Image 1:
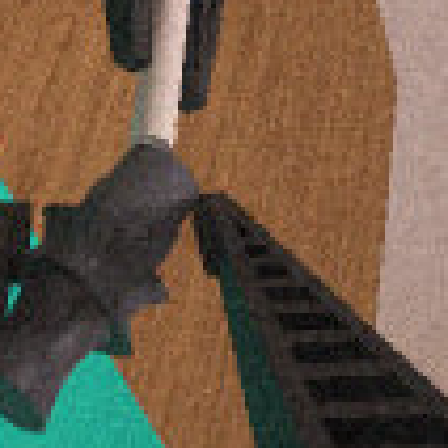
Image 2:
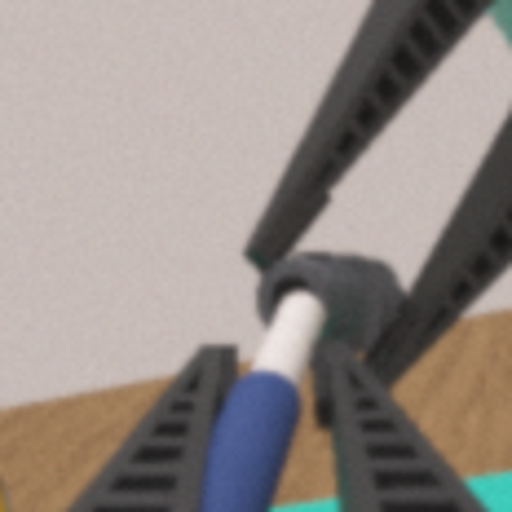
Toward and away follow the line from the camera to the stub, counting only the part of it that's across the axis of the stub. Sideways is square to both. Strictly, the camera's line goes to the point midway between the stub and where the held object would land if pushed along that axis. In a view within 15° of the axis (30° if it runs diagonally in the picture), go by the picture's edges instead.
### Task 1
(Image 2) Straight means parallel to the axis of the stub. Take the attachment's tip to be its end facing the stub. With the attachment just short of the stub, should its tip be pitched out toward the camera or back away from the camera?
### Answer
Back away from the camera

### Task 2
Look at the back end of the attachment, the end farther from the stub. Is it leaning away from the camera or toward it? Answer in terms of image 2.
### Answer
Away

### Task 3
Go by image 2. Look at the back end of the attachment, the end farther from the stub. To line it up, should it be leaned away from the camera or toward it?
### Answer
Toward it

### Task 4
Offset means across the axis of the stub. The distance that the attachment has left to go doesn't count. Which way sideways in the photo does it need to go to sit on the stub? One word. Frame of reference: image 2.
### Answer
right

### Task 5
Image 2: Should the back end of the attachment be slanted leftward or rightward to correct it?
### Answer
It should be slanted leftward.
